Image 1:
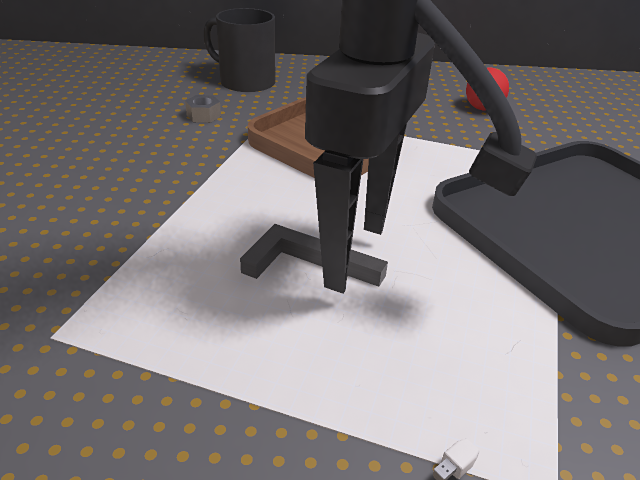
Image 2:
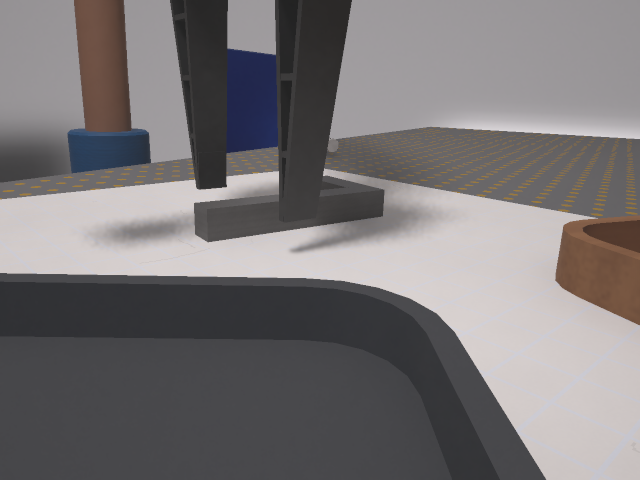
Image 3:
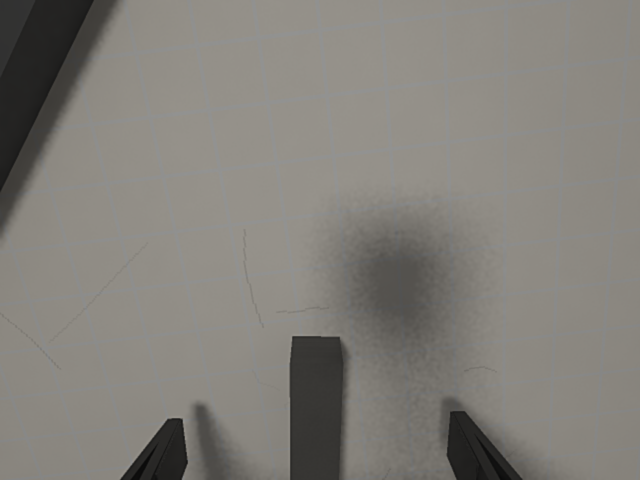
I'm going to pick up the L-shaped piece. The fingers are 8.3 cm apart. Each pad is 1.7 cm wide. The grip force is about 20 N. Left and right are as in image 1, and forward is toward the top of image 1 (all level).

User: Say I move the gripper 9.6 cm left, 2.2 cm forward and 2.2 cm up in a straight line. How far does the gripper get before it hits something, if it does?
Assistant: All the way
